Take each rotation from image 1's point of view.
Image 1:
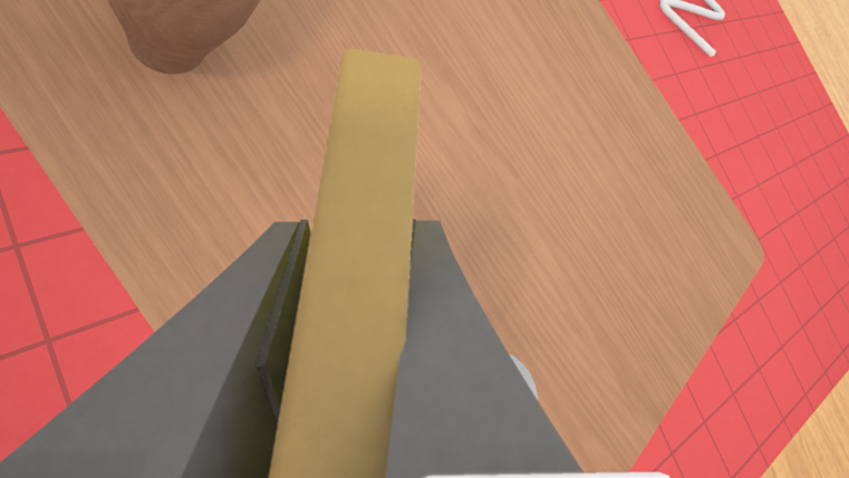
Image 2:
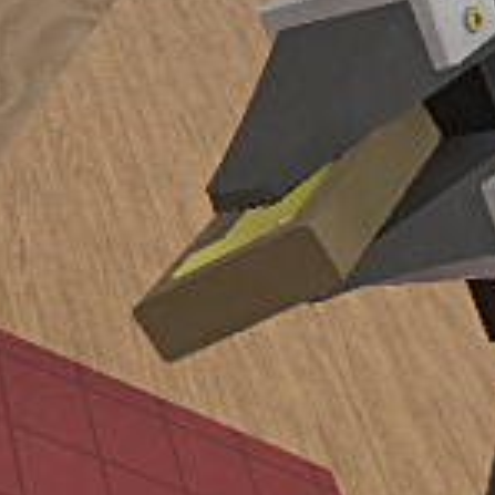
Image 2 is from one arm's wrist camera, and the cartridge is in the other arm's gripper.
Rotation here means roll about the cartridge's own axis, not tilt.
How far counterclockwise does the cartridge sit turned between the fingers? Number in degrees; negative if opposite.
-11
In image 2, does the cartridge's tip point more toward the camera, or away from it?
toward
